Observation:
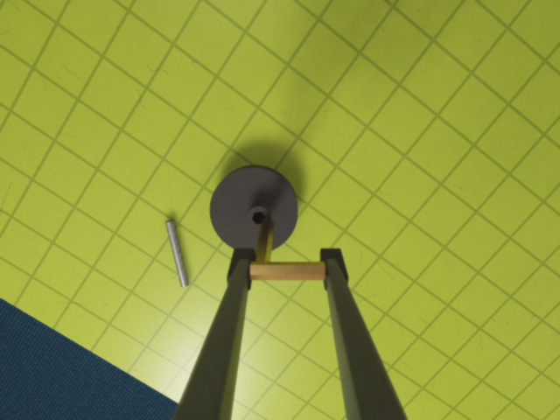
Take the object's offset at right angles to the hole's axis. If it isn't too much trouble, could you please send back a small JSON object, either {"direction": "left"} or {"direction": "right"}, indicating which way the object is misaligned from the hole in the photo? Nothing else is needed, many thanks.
{"direction": "right"}

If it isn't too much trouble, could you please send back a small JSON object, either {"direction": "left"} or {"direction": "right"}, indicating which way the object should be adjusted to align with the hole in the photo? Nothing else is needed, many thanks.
{"direction": "left"}

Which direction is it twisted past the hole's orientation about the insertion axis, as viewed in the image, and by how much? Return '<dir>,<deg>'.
clockwise,9.5
